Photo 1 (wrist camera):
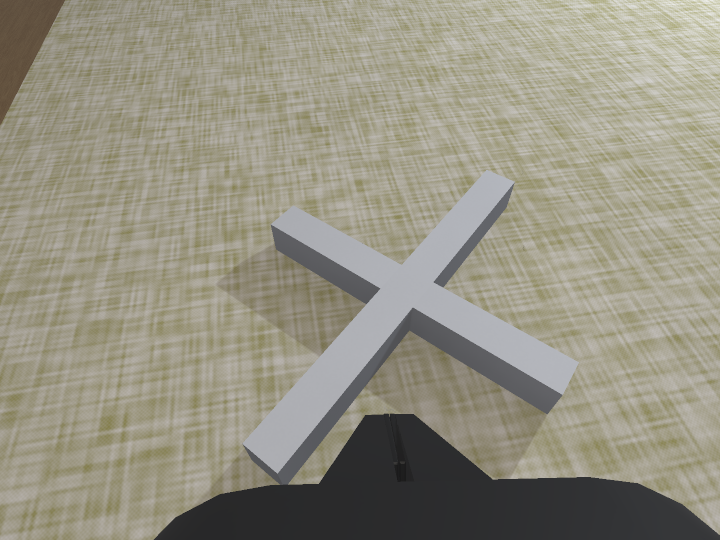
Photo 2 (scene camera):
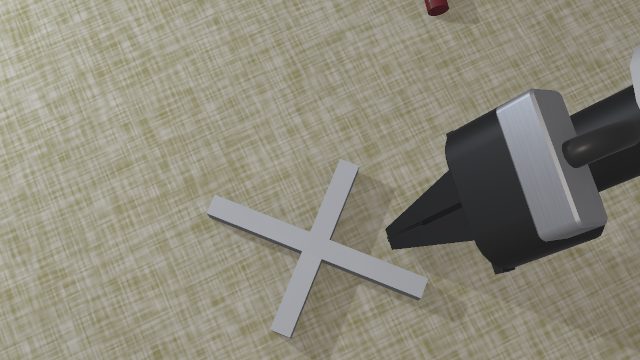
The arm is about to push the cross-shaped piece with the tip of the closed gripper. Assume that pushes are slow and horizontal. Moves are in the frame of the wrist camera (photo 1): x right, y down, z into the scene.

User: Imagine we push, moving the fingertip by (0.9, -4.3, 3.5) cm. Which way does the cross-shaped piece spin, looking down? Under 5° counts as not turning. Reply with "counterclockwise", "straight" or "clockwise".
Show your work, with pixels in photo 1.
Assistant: The push goes from (389, 433) to (406, 291).
In photo 1, it goes mostly up.
The center of mass is at (405, 297).
The push's line passes through the center of mass.
Pushing up, through the center of mass, slides it with almost no turn.
Answer: straight

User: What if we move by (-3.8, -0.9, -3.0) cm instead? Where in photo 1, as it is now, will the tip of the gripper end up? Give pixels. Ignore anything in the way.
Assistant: (244, 438)
